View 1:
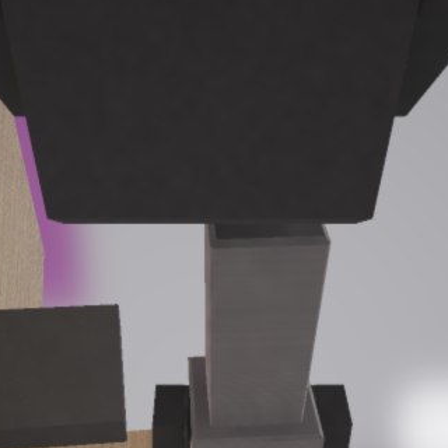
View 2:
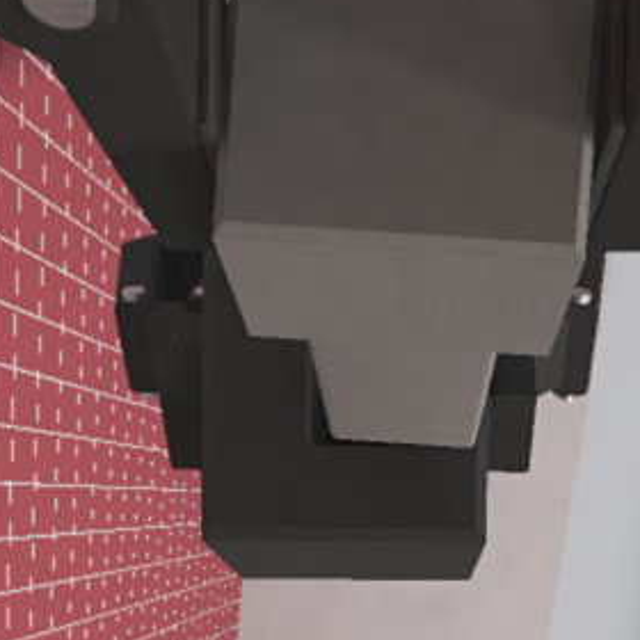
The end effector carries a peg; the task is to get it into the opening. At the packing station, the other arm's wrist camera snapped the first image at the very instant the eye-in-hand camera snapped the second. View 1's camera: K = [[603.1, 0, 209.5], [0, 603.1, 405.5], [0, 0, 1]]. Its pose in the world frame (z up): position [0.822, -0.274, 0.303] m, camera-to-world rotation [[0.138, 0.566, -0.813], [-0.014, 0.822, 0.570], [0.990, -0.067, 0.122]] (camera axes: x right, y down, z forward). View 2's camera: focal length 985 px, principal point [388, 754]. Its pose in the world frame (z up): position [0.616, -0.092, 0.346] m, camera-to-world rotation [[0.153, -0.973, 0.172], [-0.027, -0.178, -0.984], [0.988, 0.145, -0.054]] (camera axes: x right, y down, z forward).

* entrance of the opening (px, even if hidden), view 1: [246, 165]
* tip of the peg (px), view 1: [264, 210]
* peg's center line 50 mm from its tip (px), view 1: [252, 388]
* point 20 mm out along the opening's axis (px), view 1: [242, 260]
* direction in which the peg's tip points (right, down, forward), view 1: [0.00, -0.69, -0.72]
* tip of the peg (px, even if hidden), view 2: [407, 373]
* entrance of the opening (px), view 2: [382, 371]
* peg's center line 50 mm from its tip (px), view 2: [409, 207]
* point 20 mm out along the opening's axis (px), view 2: [380, 324]
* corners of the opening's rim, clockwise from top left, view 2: [311, 298], [455, 299], [453, 444], [310, 443]
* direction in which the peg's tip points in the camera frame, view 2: [0.01, -0.02, 1.00]
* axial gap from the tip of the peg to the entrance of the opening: 11.1 mm
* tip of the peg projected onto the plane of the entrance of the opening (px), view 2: [407, 396]
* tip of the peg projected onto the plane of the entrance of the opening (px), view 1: [268, 155]
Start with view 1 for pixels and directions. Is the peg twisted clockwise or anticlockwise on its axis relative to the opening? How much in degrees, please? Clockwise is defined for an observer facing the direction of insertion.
clockwise, 4°
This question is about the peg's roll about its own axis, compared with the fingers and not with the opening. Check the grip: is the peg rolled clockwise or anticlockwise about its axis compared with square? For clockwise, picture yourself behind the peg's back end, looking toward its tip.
clockwise
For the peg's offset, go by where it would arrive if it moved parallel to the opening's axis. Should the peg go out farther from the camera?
No
